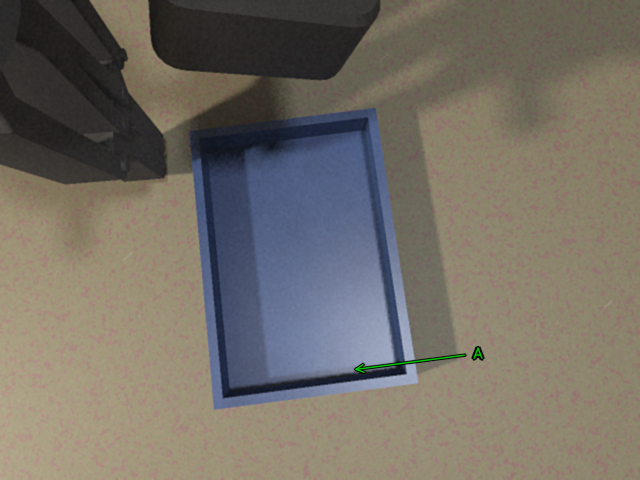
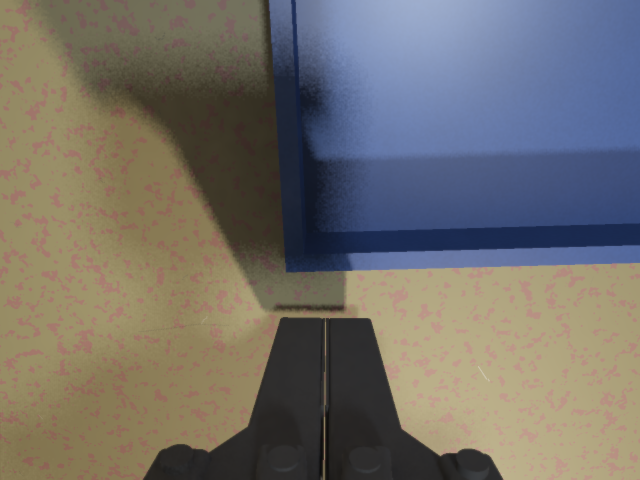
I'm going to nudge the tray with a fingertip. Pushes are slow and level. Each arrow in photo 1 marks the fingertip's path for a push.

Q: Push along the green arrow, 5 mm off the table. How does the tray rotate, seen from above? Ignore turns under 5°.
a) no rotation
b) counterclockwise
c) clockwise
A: c
